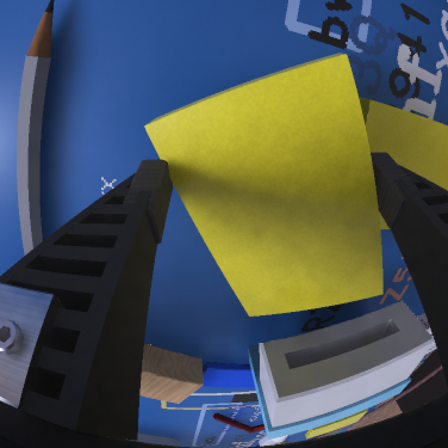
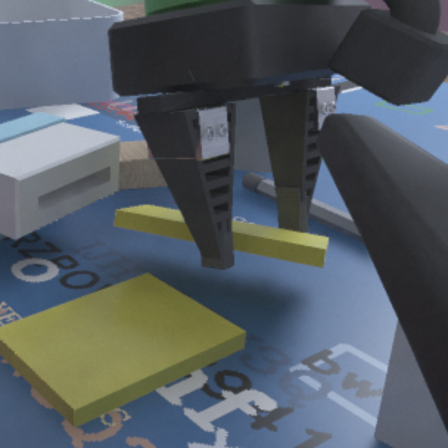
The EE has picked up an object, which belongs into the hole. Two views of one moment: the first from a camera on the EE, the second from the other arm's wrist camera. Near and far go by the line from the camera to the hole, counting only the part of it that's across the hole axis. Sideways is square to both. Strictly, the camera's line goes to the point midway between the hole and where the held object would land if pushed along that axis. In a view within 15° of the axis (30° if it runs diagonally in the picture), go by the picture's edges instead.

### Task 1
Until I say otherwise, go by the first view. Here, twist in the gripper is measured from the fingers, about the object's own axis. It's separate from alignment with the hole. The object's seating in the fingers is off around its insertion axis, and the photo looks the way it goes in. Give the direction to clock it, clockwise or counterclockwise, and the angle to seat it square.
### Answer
counterclockwise, 13°
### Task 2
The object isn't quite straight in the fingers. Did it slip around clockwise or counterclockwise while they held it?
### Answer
It slipped around clockwise, 13 degrees.
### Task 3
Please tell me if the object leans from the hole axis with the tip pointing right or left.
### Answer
Right
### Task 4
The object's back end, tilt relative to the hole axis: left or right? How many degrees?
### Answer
14° left
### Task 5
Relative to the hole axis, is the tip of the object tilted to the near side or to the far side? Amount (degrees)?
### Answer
10° to the far side
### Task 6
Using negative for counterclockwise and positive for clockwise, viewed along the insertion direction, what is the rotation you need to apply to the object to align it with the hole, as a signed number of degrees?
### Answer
-20°
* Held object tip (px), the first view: [314, 301]
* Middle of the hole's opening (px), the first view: [346, 344]
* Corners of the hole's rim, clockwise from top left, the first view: [284, 353], [391, 318], [400, 330], [289, 369]
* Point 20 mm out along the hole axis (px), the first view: [357, 313]
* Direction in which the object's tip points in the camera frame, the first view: [0.37, 0.85, 0.38]
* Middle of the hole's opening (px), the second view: [76, 188]
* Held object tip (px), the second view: [131, 214]
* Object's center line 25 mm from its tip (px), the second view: [189, 225]
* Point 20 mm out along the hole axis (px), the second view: [113, 200]
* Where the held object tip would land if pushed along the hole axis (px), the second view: [93, 201]
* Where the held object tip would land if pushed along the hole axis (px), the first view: [308, 333]
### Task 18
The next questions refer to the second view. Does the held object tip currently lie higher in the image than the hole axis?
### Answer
No
